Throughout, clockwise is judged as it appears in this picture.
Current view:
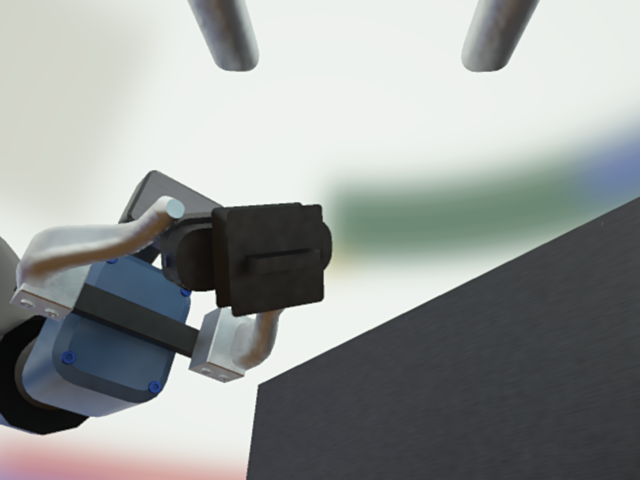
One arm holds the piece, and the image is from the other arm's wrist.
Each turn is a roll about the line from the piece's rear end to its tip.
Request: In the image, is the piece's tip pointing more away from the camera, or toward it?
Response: toward
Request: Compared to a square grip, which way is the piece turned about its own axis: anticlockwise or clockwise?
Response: anticlockwise
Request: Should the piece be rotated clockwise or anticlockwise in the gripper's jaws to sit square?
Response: clockwise
